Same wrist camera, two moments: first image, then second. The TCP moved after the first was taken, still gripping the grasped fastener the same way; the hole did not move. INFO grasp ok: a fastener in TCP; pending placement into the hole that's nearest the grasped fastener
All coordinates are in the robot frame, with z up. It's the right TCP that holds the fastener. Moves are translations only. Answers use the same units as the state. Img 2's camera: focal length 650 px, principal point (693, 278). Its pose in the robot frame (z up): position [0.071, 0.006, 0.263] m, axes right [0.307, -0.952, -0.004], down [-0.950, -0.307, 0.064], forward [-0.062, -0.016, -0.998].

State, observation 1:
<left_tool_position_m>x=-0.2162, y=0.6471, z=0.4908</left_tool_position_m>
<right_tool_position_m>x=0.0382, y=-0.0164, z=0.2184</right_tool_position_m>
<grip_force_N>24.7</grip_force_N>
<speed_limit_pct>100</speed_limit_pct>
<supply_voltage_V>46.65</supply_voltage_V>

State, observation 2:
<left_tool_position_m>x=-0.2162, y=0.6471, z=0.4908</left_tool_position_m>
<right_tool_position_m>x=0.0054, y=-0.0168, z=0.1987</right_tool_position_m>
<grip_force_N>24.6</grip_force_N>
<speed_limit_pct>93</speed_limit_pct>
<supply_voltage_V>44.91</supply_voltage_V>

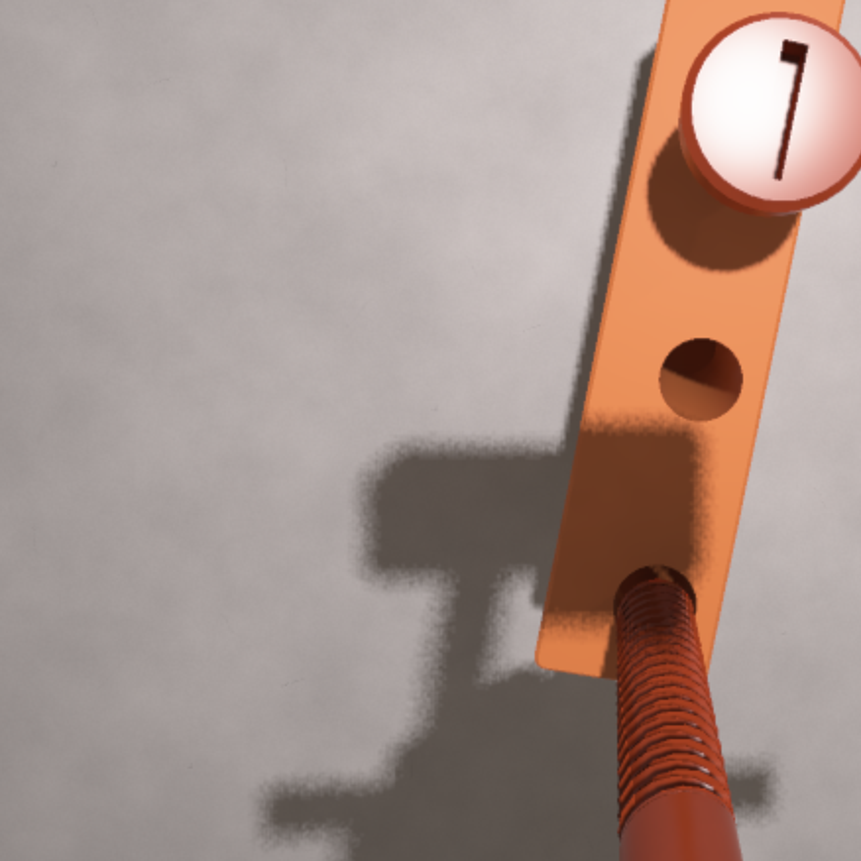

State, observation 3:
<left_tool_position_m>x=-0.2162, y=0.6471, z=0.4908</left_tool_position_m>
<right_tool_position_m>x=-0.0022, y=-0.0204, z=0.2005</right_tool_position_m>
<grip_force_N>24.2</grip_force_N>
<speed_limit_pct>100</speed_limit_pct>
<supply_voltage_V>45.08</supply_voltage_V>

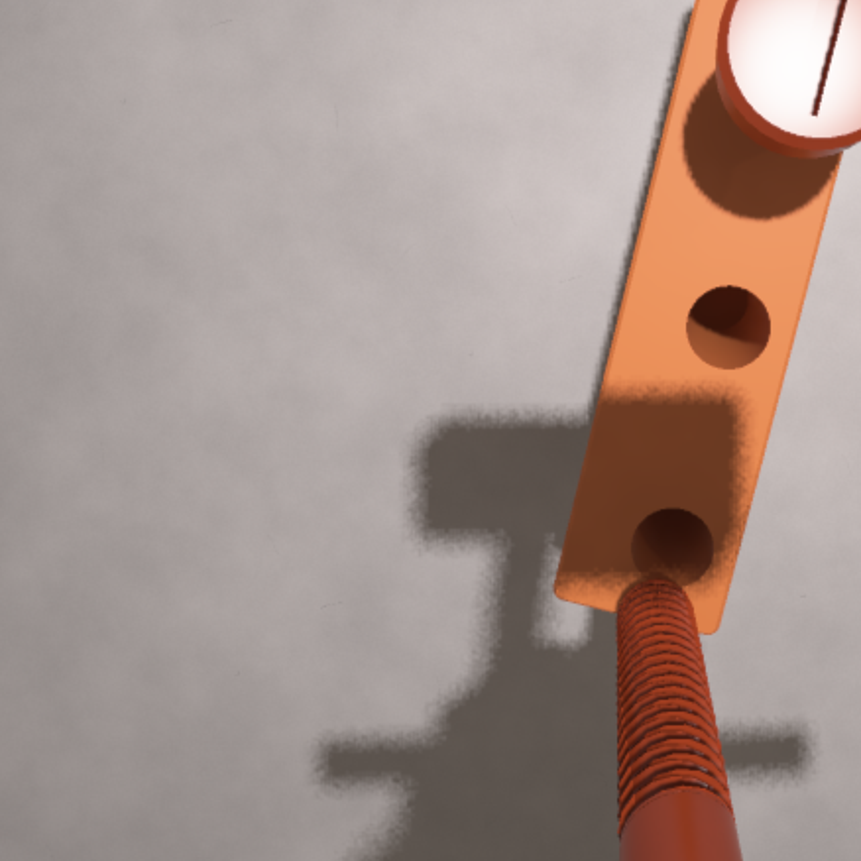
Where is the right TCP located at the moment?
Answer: x=-0.0022, y=-0.0204, z=0.2005
